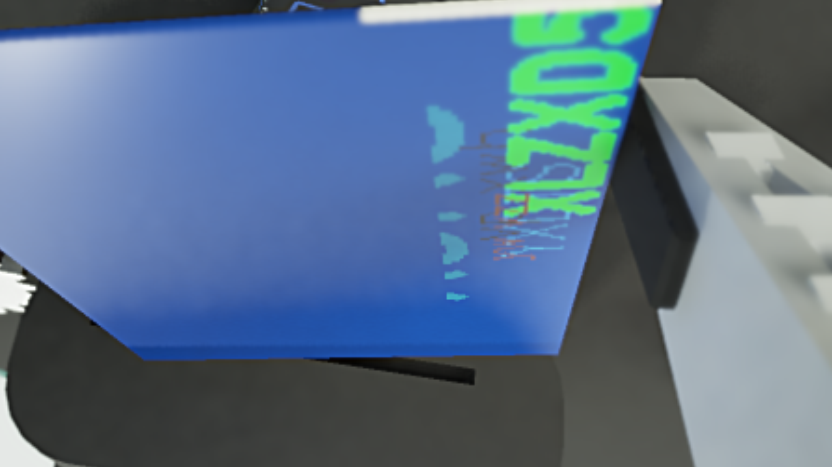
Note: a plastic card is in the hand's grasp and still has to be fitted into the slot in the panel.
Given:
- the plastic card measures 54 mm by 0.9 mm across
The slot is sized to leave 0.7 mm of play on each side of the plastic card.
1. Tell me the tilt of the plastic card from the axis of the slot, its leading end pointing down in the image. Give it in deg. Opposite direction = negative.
1.1
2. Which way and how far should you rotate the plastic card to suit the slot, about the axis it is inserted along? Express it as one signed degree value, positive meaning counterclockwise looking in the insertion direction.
-7.3°
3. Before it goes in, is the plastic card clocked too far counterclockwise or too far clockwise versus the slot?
counterclockwise
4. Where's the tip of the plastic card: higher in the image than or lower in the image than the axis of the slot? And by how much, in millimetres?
3.4 mm lower
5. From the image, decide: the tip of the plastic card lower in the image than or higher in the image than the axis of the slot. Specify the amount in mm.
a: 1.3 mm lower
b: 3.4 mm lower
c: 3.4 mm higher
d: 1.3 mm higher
b
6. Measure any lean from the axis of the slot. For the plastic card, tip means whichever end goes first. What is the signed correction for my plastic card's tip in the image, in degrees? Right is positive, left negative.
-10.4°
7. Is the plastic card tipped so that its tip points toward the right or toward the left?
Its tip points toward the right.
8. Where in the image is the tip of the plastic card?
[345, 354]
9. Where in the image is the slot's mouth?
[281, 346]
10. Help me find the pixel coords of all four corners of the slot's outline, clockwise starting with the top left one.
[94, 309], [474, 368], [473, 385], [90, 325]
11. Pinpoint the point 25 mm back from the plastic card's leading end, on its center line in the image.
[320, 303]
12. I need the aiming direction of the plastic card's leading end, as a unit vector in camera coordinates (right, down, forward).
[0.15, 0.51, 0.85]
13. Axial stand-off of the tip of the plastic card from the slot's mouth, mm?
Unclear from nearly end-on: about 9 to 25 mm. A look from the side would settle it.
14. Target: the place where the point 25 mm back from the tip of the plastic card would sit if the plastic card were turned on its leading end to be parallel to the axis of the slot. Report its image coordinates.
[361, 307]
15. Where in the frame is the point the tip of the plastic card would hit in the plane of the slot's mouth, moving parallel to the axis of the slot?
[339, 372]
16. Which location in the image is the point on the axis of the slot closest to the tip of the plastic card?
[283, 327]
